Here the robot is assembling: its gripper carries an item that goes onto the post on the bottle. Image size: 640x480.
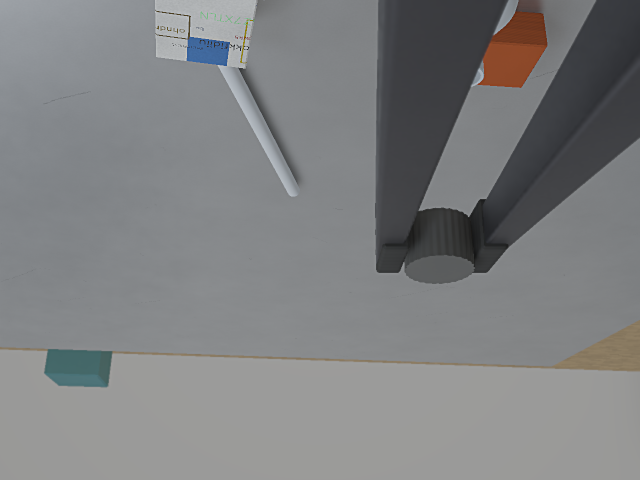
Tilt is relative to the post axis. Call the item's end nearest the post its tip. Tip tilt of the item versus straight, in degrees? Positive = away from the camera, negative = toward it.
+5°
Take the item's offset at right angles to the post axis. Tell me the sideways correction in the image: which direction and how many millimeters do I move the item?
Right, 9.1 mm
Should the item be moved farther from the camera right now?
Yes
